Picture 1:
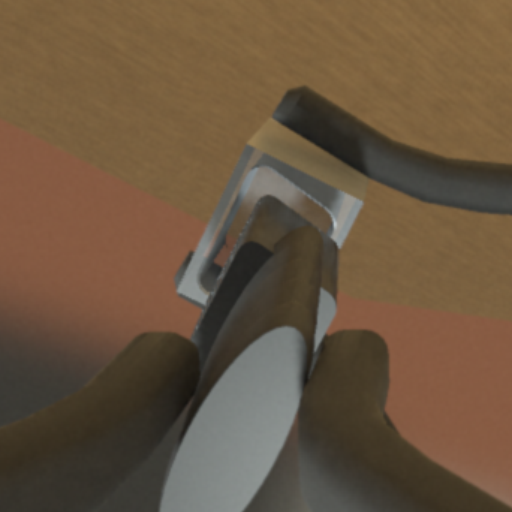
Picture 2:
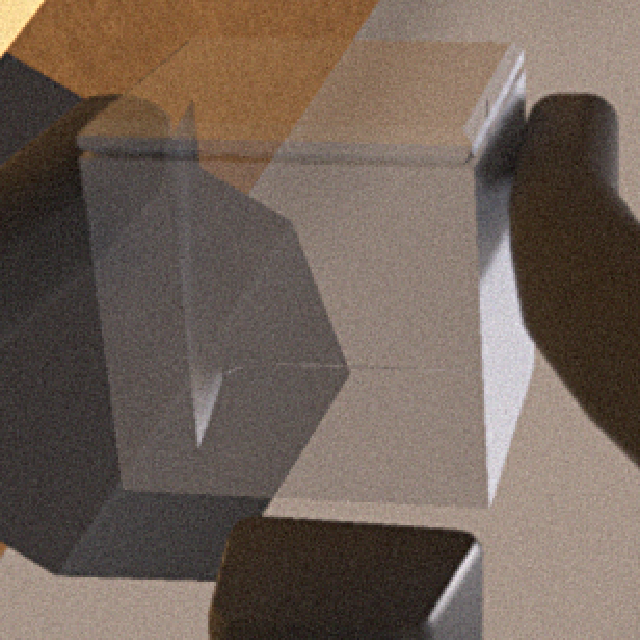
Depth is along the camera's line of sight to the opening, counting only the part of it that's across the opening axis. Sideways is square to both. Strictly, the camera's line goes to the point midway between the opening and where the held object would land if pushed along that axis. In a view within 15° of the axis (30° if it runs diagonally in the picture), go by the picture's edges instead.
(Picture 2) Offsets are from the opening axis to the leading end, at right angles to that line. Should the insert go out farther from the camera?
Yes

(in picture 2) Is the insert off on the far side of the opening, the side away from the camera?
No

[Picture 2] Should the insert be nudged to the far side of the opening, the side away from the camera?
Yes

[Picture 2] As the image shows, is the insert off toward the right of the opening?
No

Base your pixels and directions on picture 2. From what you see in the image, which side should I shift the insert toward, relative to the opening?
The right

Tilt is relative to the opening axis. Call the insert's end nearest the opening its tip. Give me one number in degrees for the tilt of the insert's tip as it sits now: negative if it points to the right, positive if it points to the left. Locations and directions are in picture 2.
-3°

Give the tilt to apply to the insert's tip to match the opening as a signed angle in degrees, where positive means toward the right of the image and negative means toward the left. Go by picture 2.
-3°

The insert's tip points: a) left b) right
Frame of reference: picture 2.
b

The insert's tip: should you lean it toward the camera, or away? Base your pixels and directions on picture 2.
toward

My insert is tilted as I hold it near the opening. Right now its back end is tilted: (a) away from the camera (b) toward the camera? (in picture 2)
b
